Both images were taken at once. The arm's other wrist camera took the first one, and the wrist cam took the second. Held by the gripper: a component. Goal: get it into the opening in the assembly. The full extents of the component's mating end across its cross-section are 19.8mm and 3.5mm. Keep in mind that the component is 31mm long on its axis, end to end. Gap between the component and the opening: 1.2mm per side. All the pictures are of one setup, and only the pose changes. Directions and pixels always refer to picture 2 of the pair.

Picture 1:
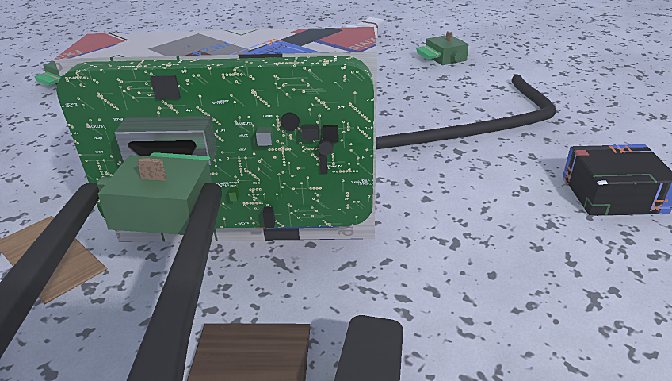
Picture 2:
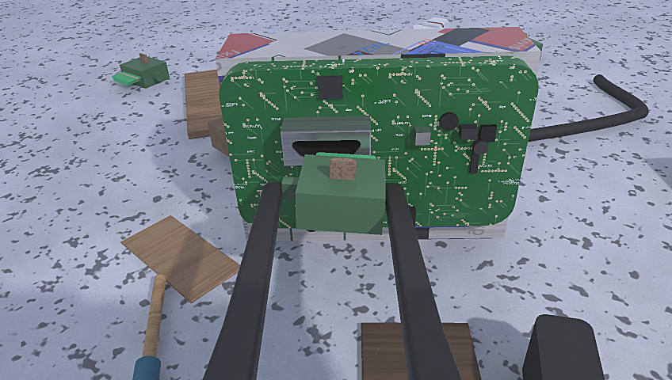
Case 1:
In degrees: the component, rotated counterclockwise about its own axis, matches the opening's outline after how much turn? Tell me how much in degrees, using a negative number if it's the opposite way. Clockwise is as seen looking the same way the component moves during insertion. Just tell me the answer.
+3.5
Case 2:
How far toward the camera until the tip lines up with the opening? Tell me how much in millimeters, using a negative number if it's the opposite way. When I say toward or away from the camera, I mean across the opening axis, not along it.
+2
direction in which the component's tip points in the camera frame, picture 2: [0.07, -0.56, 0.83]

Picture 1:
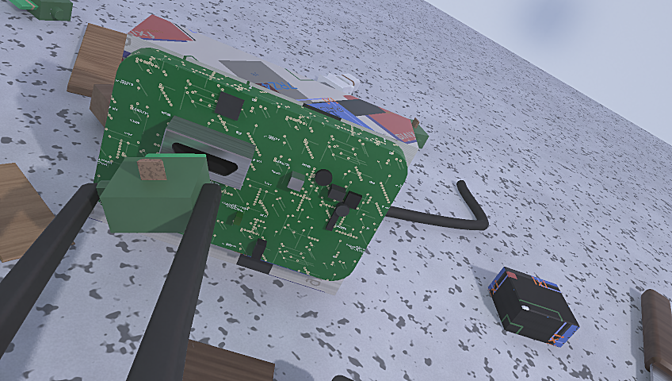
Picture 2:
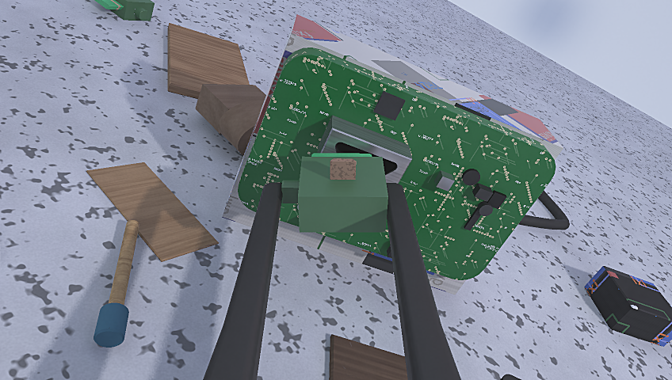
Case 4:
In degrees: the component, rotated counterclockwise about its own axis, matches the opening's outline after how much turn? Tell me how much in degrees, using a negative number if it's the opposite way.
-22.7
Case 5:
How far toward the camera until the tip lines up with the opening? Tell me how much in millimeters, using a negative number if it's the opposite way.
-3
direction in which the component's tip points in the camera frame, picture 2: [-0.01, -0.57, 0.82]

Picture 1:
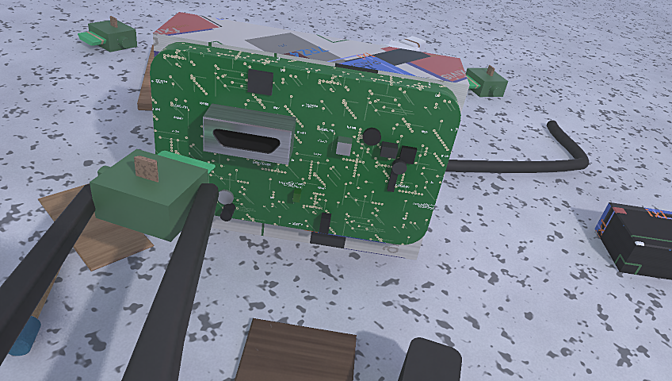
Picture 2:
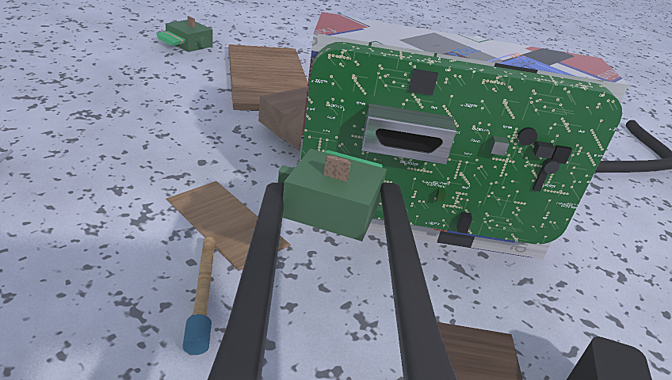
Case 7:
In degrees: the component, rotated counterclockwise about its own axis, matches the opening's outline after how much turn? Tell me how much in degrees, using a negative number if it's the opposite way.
-0.9
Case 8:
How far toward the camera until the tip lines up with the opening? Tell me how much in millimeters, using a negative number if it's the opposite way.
+4
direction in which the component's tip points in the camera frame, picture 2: [0.30, -0.50, 0.82]

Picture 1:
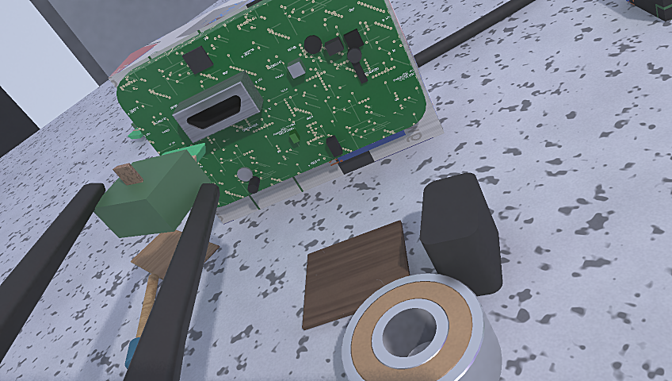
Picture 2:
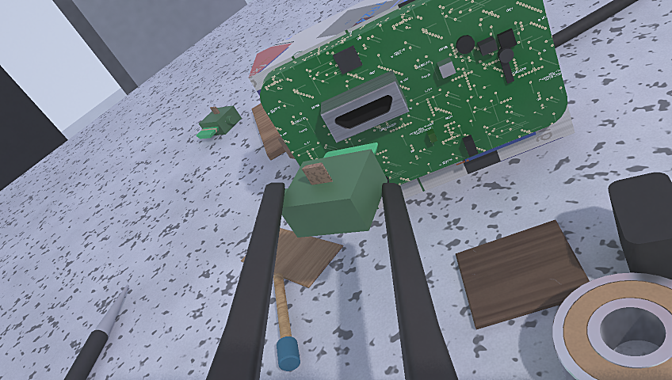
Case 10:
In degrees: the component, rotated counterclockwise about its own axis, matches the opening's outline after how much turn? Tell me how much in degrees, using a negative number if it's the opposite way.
+0.7
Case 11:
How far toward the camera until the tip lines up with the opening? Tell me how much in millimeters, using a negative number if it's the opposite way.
+1
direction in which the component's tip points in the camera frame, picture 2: [0.31, -0.67, 0.67]
